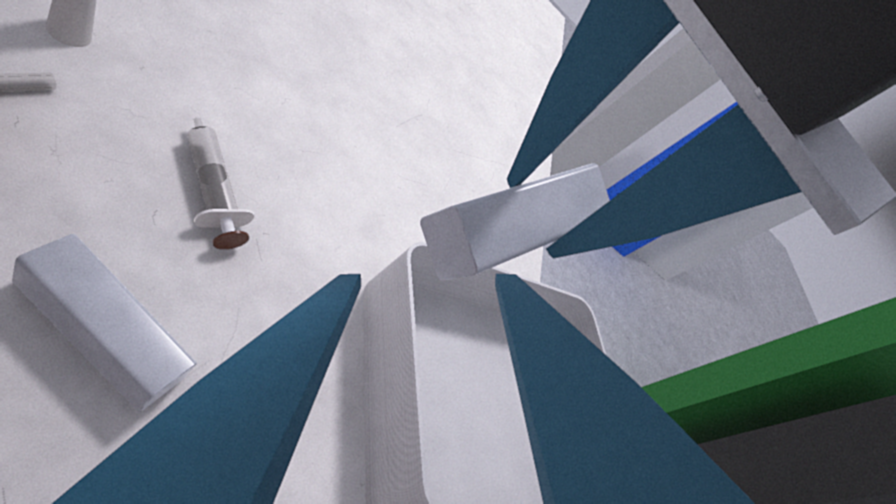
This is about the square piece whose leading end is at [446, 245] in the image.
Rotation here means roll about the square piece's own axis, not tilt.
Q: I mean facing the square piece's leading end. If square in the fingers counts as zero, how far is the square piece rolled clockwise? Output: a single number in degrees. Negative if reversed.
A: 17.1
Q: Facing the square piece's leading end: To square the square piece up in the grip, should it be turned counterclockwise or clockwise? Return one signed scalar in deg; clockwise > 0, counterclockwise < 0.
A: -17.1
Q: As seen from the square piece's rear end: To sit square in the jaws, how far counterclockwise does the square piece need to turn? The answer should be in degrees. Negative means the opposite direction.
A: -17.1
